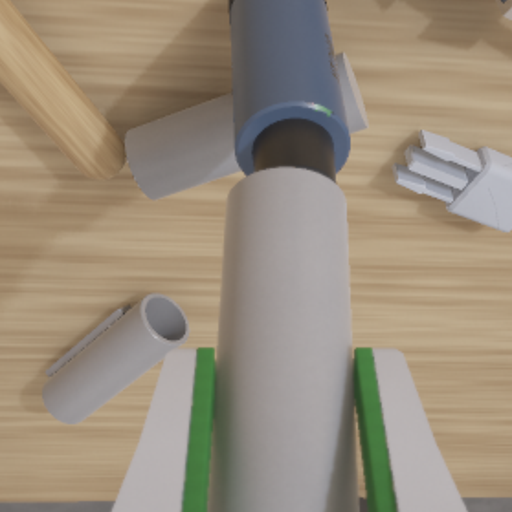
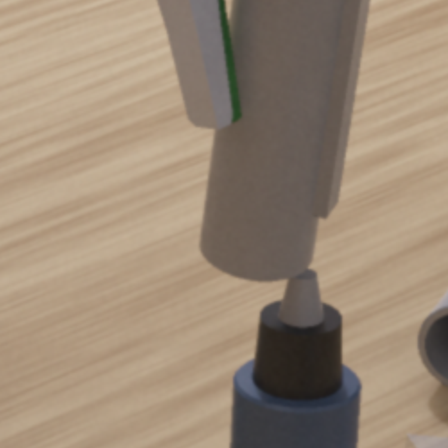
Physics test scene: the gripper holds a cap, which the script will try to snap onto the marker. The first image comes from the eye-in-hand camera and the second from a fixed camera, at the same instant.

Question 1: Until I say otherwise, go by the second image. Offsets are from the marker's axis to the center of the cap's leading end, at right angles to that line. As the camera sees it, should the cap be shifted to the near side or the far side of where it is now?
the near side
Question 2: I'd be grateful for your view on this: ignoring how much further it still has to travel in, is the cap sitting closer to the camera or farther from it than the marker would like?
farther
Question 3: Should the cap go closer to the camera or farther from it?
Closer
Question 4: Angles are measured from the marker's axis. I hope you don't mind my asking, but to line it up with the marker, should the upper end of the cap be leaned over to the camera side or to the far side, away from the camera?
Far side
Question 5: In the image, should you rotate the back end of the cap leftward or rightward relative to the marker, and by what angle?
Leftward, 4°
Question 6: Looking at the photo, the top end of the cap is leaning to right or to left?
right
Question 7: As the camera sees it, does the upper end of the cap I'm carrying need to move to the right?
No
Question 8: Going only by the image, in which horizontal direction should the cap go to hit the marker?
Rightward
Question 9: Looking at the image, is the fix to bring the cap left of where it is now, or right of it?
The fix is to bring it right.
